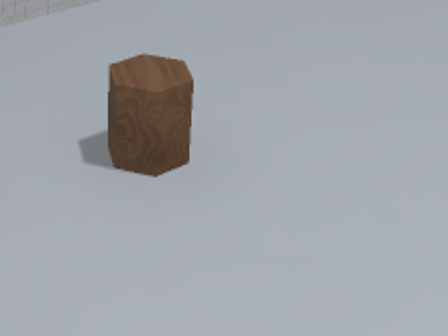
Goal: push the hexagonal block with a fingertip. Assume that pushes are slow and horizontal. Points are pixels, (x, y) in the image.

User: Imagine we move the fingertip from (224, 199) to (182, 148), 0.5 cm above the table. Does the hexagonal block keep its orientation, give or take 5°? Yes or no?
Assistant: No
